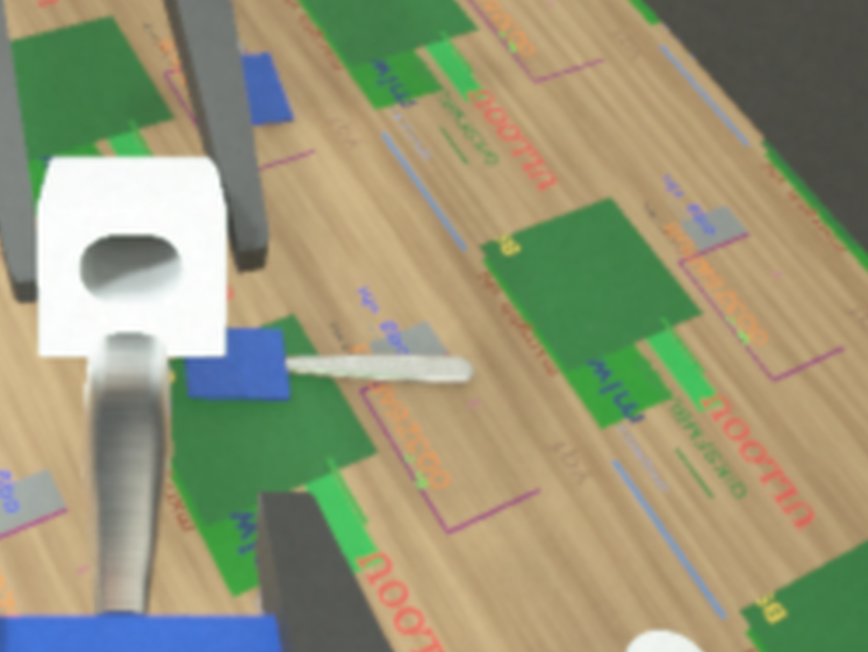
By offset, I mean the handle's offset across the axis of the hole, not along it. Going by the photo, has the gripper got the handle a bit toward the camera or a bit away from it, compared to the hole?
A bit away from the camera, 3 mm.
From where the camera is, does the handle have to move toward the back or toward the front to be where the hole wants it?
front
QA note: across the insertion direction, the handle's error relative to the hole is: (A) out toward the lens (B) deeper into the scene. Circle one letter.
B
